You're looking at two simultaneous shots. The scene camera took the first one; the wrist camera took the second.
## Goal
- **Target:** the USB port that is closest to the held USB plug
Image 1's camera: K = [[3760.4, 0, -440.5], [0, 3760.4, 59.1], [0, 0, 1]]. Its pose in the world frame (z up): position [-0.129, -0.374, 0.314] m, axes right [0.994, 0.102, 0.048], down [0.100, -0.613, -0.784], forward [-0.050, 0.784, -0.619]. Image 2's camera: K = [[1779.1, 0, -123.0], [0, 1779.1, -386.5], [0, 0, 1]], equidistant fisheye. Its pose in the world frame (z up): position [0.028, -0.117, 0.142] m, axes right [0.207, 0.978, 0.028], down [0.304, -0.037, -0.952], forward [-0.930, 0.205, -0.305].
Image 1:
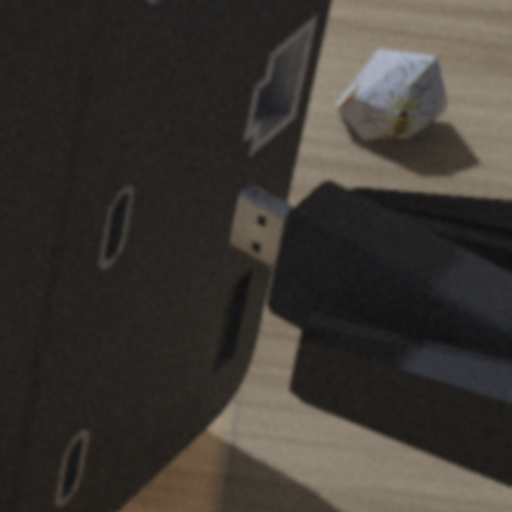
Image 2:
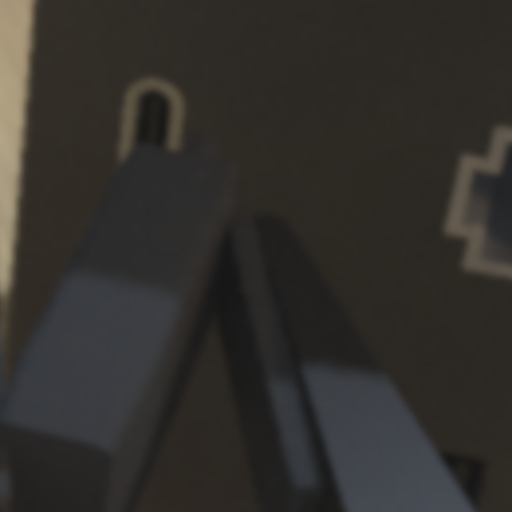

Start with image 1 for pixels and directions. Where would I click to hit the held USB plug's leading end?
(238, 213)

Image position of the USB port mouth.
(116, 227)

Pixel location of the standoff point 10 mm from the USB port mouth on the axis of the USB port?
(195, 270)

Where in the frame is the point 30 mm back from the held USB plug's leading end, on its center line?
(489, 347)

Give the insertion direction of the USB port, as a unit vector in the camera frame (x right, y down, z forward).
[-0.76, -0.43, 0.49]

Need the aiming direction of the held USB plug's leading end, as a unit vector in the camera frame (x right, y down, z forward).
[-0.76, -0.43, 0.49]

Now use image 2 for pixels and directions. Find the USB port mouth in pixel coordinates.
(151, 132)

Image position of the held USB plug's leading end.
(199, 174)

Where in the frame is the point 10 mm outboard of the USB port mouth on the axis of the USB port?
(118, 196)

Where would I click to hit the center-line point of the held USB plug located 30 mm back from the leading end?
(87, 418)

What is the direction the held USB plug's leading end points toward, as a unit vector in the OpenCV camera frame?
[0.39, -0.27, 0.88]

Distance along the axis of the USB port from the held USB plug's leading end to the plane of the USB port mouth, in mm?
10.5 mm

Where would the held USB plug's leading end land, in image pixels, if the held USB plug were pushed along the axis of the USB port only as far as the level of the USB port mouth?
(229, 106)

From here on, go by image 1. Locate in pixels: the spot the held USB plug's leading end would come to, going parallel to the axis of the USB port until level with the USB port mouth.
(154, 169)

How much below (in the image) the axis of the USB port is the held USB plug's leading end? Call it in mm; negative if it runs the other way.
-7.4

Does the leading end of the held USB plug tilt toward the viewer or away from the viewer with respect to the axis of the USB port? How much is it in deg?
0°

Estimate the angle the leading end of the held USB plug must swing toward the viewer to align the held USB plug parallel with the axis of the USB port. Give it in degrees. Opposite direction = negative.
0

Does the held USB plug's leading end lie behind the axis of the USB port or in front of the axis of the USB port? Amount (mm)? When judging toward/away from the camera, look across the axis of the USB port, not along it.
Behind, 1.8 mm

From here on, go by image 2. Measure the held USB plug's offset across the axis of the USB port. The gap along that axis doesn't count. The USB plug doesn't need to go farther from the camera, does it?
Yes, it does.
